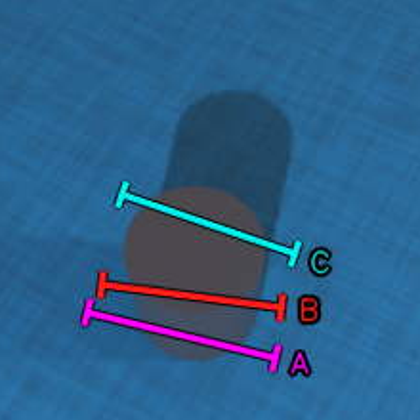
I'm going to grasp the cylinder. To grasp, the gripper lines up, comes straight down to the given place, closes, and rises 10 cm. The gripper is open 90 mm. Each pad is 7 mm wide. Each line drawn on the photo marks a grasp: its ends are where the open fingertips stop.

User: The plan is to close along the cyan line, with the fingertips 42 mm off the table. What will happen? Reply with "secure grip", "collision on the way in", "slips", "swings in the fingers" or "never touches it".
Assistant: slips
